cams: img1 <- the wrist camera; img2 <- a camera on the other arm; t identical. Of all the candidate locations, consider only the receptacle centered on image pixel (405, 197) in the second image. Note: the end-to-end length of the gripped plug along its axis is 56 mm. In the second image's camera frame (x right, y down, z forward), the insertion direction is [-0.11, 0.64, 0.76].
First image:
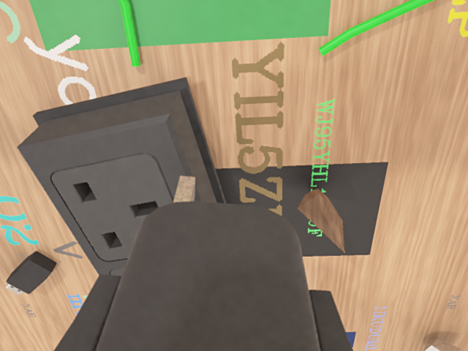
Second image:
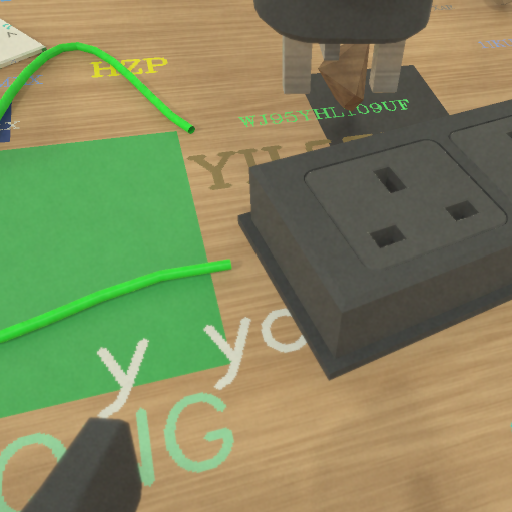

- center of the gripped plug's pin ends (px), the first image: (220, 218)
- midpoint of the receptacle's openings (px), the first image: (124, 213)
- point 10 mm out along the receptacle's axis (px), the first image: (116, 233)
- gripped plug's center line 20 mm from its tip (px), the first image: (216, 272)
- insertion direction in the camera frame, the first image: [0.02, -0.55, 0.83]
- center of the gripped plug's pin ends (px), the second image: (333, 69)
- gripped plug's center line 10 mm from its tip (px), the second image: (336, 32)
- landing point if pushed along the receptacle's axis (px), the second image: (329, 120)
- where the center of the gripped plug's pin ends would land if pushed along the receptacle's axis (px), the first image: (223, 187)

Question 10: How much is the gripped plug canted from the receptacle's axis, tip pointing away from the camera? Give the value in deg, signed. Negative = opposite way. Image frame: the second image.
0

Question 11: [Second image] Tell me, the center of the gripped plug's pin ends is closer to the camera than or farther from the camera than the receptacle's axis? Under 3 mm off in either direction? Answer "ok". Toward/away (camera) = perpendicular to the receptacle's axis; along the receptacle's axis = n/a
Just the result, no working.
farther

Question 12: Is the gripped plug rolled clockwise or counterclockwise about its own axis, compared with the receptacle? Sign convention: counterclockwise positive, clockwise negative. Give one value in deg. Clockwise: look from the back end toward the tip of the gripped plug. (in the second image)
-18

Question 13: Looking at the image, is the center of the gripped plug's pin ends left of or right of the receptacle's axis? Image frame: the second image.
left

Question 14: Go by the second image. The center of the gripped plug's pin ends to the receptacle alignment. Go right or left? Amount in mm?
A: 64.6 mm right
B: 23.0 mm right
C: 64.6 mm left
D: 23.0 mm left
B
